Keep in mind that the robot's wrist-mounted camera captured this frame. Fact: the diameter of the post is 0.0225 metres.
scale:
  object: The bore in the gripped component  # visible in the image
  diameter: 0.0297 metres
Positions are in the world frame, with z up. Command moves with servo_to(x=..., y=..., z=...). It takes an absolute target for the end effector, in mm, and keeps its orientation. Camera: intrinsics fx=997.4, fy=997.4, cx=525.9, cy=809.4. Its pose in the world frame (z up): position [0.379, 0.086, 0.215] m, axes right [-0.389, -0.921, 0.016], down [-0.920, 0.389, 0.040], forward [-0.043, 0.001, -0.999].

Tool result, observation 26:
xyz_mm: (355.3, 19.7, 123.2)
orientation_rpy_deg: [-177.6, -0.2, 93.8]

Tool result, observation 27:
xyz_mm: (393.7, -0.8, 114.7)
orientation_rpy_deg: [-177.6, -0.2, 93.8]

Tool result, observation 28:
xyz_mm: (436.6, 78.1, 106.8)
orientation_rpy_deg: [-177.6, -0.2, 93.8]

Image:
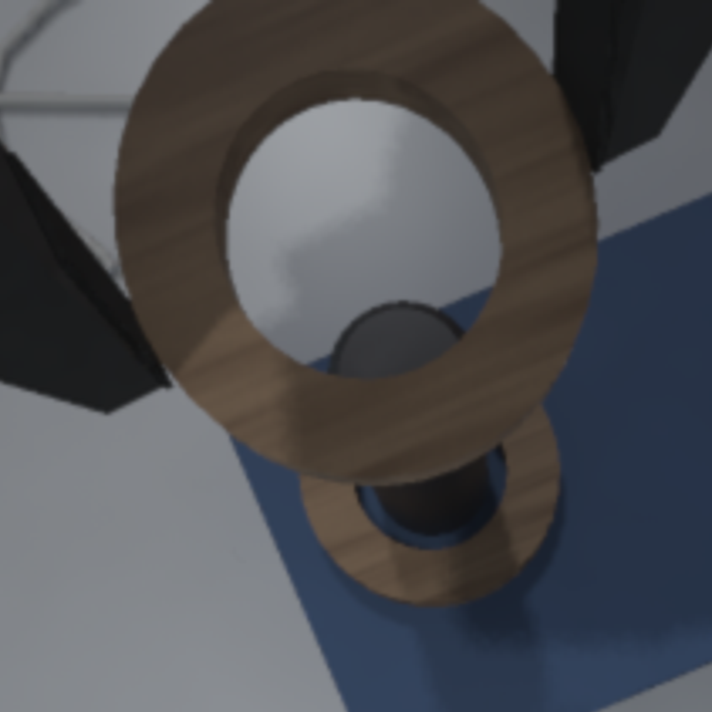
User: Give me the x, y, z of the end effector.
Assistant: (436.6, 78.1, 106.8)
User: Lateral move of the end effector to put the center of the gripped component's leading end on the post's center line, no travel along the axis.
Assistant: servo_to(x=436.6, y=77.6, z=106.8)
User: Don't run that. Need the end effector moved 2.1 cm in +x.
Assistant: servo_to(x=457.6, y=78.1, z=106.8)
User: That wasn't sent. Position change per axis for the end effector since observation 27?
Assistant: (42.9, 78.9, -7.9)
